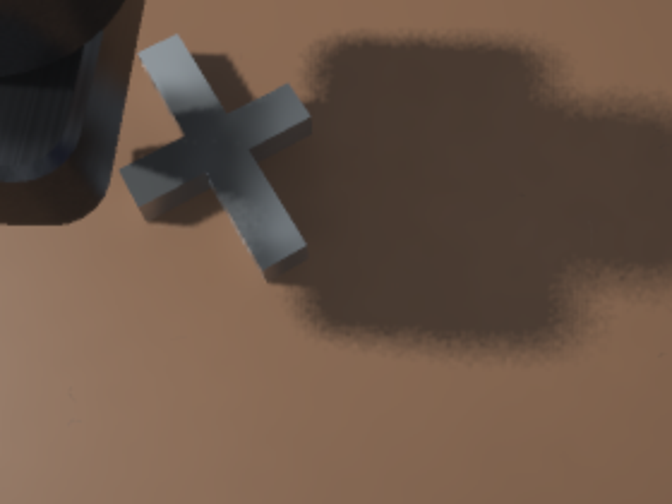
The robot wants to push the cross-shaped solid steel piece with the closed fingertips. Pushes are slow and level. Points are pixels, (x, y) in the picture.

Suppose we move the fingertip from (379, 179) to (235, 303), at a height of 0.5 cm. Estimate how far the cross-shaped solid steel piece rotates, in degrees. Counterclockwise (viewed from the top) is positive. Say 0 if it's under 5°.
-27
